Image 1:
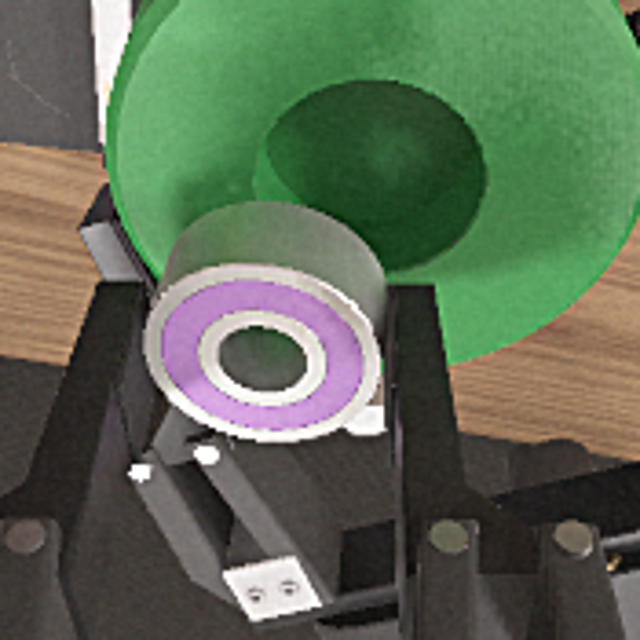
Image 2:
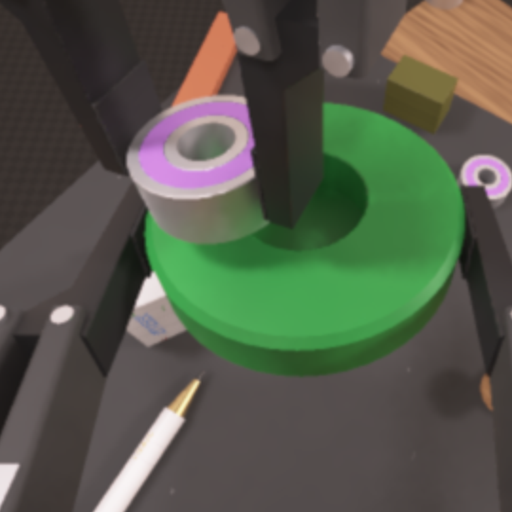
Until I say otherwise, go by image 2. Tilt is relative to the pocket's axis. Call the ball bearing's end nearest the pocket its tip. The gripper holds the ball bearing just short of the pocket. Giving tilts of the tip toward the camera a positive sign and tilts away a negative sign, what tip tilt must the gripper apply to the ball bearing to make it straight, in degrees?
-3°

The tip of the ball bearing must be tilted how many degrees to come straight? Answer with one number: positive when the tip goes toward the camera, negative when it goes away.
-3°

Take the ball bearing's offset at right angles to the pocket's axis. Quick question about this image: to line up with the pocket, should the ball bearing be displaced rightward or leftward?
It should be displaced rightward.

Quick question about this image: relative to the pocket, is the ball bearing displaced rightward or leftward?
It's displaced leftward.

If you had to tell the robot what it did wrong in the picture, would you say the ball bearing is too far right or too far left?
I'd say it's too far left.

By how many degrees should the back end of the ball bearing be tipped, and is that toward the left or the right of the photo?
3°, toward the right.

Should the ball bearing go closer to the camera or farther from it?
Farther

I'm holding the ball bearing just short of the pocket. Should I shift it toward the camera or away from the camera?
I should shift it away from the camera.

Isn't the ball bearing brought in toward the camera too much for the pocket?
Yes
